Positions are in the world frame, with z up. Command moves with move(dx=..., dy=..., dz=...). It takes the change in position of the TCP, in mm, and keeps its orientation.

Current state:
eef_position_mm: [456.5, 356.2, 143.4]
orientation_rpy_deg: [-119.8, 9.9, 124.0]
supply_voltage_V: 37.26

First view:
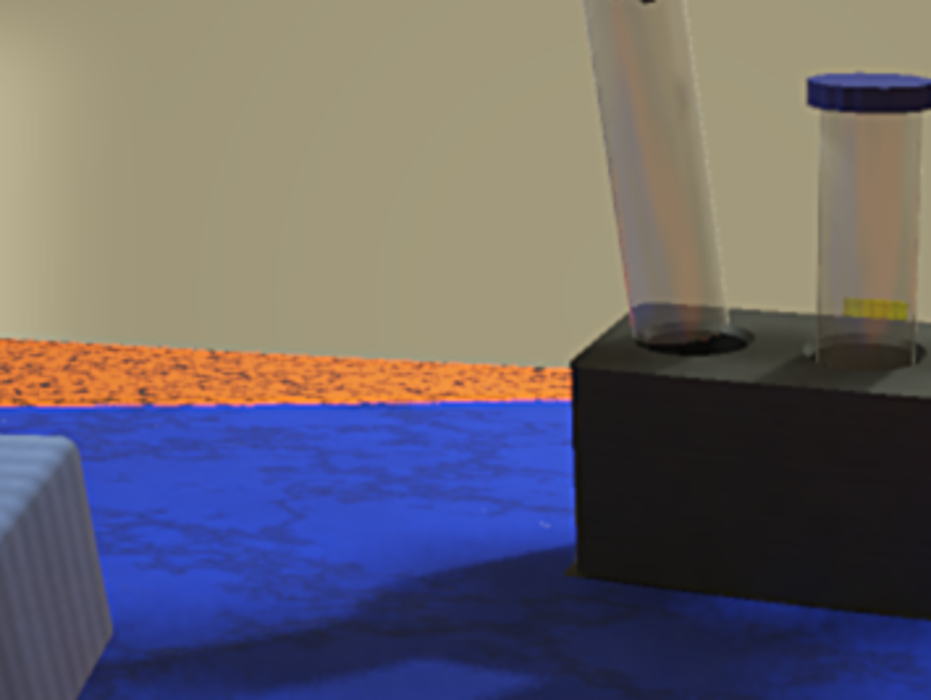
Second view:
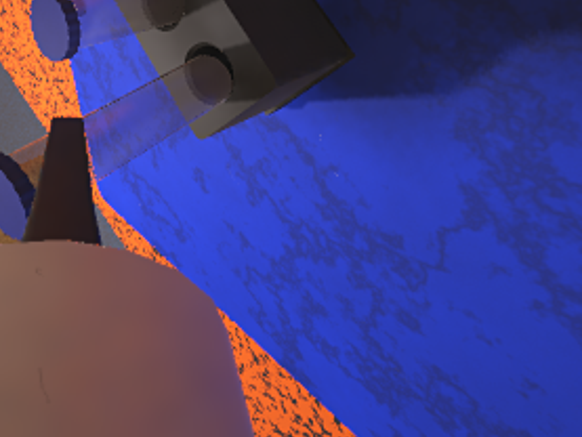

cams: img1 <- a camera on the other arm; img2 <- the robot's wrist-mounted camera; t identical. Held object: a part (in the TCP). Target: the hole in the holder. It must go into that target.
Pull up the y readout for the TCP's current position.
356.2 mm
